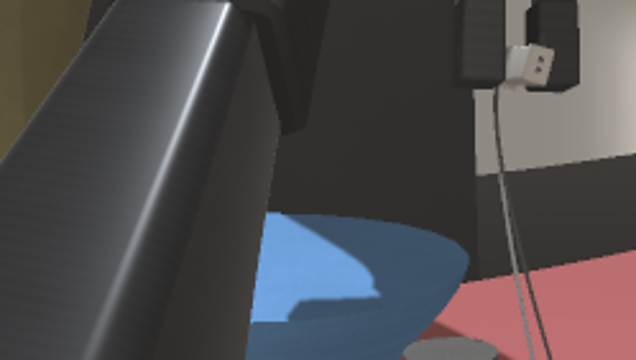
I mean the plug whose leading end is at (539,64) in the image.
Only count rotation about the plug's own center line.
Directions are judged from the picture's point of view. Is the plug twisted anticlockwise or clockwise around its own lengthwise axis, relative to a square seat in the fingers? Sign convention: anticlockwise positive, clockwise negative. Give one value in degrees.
-13.2
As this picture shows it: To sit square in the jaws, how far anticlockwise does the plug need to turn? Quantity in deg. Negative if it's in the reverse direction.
13.2
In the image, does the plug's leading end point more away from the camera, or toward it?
Toward
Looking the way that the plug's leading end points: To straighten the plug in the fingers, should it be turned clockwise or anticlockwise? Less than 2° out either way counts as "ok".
Clockwise
